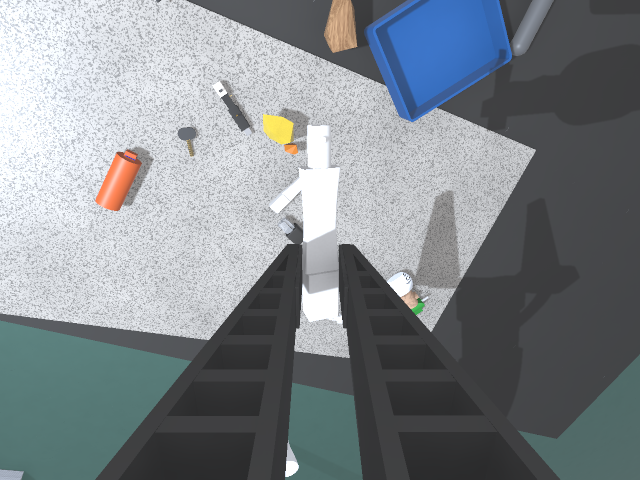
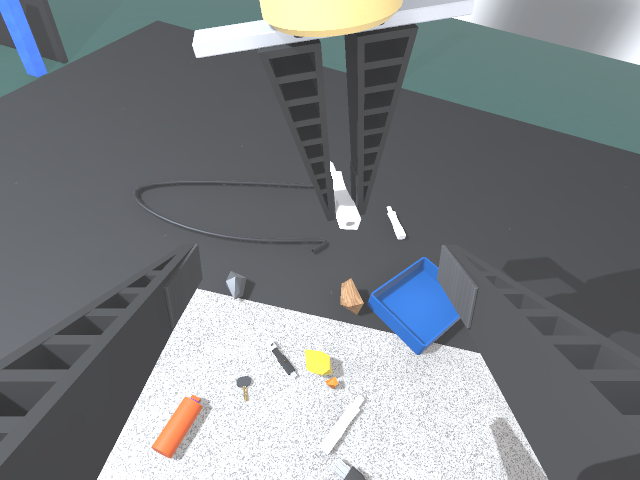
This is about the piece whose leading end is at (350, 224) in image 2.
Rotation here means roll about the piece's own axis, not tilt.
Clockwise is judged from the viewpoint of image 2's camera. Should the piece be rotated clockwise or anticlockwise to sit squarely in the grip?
anticlockwise

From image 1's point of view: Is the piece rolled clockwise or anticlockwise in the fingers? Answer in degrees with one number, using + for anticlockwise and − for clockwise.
18
